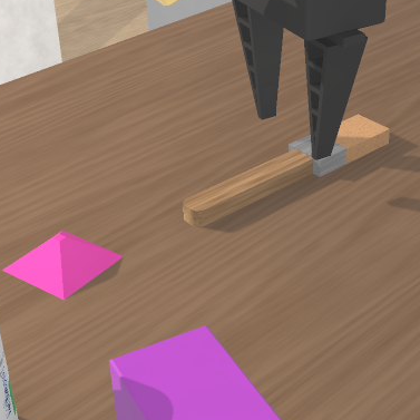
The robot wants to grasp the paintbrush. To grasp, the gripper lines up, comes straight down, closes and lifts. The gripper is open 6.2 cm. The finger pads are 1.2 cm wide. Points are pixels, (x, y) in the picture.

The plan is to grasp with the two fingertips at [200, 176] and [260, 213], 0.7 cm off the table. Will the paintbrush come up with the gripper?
Yes
